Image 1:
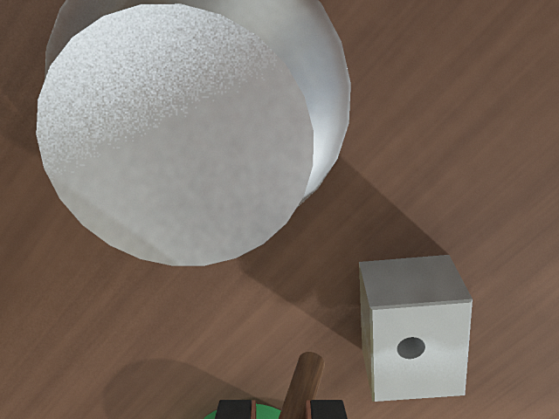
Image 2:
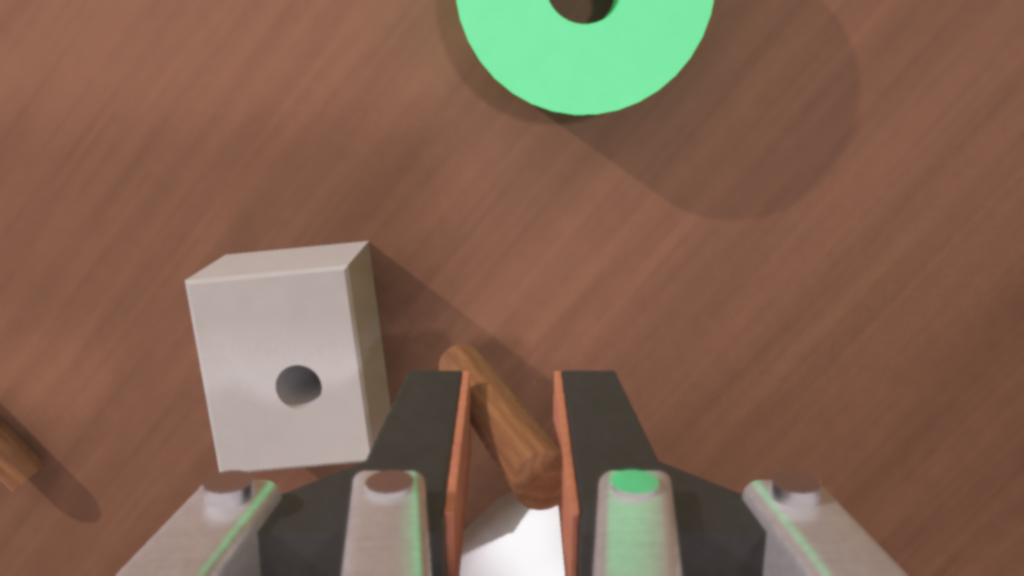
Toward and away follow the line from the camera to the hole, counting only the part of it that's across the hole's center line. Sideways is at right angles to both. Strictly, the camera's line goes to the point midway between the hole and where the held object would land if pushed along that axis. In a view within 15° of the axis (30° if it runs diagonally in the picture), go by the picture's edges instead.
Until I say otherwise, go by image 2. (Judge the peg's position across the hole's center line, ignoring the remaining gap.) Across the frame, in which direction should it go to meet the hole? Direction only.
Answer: left

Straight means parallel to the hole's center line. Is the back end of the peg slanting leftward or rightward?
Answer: It slants rightward.

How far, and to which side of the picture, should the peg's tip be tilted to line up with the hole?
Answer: 13° to the right

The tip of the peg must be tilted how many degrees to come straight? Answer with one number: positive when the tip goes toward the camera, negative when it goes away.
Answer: +7°

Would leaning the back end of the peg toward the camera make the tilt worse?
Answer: Yes

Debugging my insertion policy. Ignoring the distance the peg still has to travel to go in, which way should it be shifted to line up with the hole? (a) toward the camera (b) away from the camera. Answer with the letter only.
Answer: b

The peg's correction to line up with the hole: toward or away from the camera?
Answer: Away

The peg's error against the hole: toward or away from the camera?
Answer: Toward
